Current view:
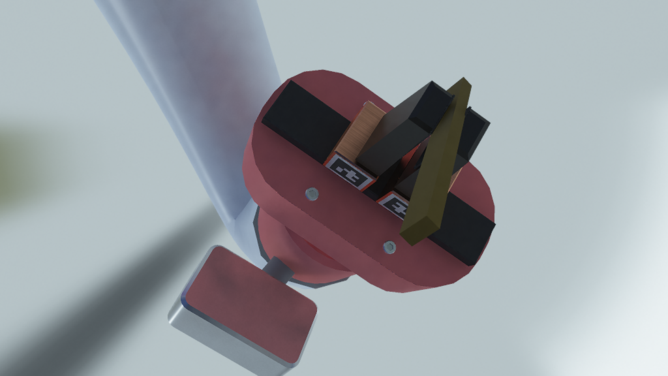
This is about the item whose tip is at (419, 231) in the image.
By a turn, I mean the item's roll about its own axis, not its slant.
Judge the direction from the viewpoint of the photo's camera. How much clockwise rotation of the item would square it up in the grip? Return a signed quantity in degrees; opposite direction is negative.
-11

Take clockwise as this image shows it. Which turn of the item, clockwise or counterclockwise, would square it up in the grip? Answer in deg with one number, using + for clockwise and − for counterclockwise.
-11
